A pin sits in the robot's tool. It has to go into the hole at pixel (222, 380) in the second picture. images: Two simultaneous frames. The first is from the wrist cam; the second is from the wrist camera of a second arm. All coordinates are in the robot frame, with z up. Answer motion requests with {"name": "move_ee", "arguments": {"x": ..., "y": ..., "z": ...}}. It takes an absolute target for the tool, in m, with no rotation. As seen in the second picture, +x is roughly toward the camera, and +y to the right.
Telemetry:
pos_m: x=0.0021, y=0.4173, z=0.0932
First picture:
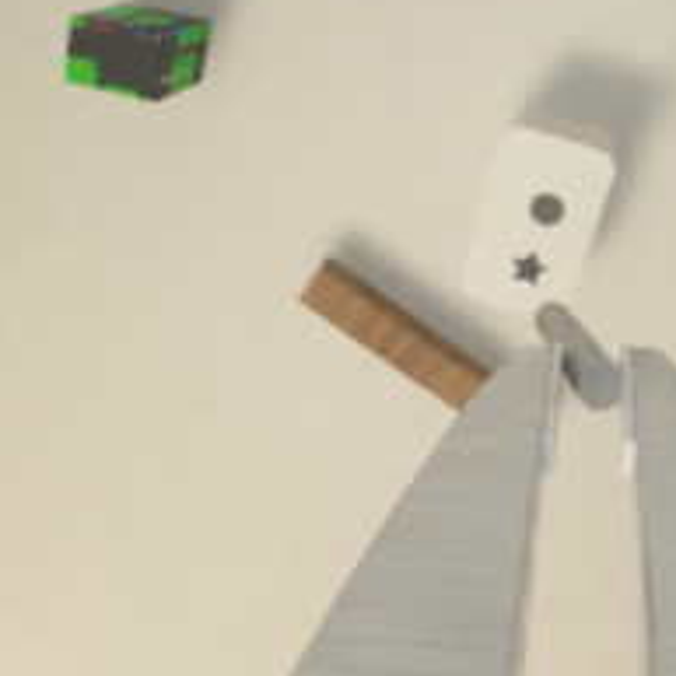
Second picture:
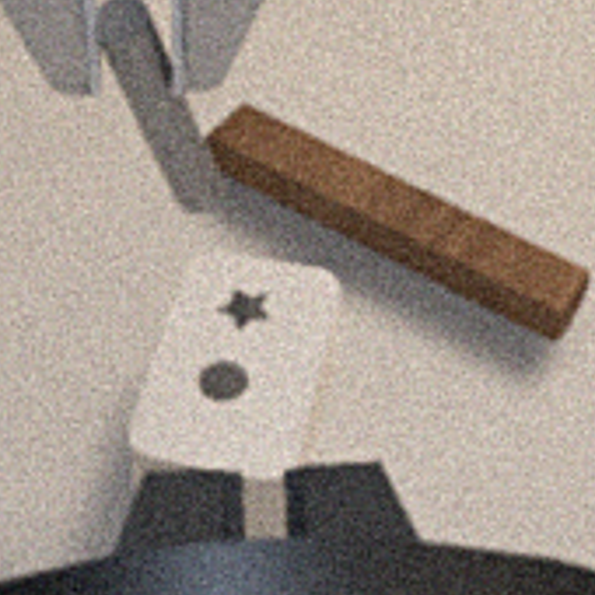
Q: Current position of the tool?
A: x=0.0021, y=0.4173, z=0.0932

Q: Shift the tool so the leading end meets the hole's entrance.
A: {"name": "move_ee", "arguments": {"x": 0.0169, "y": 0.4223, "z": 0.0586}}

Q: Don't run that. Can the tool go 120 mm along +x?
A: {"name": "move_ee", "arguments": {"x": 0.1221, "y": 0.4173, "z": 0.0932}}
